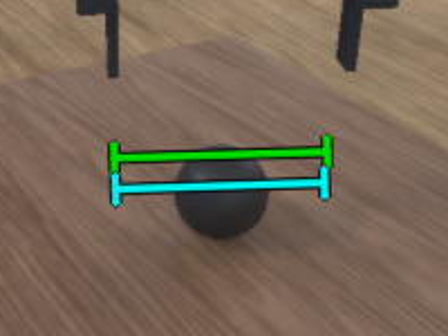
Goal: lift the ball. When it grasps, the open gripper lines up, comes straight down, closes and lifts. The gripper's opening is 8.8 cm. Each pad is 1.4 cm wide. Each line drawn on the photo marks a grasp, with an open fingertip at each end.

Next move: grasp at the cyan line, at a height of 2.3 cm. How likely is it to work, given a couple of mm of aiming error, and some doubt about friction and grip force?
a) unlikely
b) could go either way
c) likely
c
